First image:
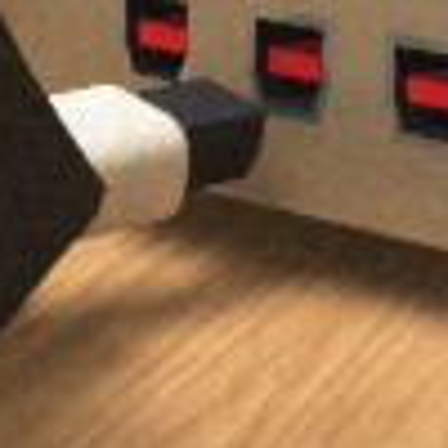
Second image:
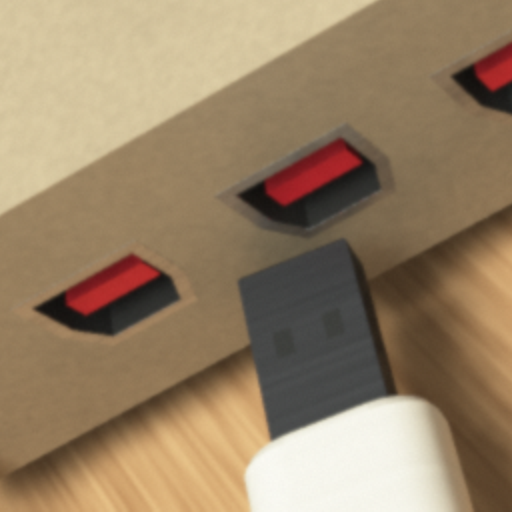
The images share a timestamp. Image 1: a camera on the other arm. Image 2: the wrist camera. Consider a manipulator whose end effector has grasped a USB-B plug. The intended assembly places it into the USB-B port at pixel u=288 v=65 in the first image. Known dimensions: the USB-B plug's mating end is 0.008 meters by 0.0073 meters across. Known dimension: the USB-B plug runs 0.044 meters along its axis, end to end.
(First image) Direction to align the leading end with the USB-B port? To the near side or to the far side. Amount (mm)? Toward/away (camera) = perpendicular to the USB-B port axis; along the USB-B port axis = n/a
near side, 6.9 mm

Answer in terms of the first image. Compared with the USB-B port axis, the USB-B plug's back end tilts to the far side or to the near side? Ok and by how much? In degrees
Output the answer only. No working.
far side, 1 deg

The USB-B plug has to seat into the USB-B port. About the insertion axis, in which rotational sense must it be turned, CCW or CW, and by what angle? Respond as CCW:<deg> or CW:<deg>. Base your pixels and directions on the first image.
CCW:13

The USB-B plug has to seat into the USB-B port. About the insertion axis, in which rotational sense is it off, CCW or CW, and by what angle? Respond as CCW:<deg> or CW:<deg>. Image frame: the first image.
CW:13

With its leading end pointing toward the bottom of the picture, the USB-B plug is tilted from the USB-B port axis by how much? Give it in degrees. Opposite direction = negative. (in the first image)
-2
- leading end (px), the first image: [232, 129]
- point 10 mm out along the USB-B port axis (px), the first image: [211, 77]
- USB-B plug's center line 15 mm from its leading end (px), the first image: [113, 156]
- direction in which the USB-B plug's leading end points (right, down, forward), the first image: [0.60, -0.26, 0.75]
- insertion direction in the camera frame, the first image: [0.60, -0.22, 0.77]
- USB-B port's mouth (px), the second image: [317, 187]
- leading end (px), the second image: [306, 278]
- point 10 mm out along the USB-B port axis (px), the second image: [349, 321]
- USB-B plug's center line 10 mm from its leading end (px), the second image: [339, 414]
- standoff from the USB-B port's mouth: 1.6 mm
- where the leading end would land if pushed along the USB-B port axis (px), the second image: [301, 257]
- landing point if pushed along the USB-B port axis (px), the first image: [244, 127]

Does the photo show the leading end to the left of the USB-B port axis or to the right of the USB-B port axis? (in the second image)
left
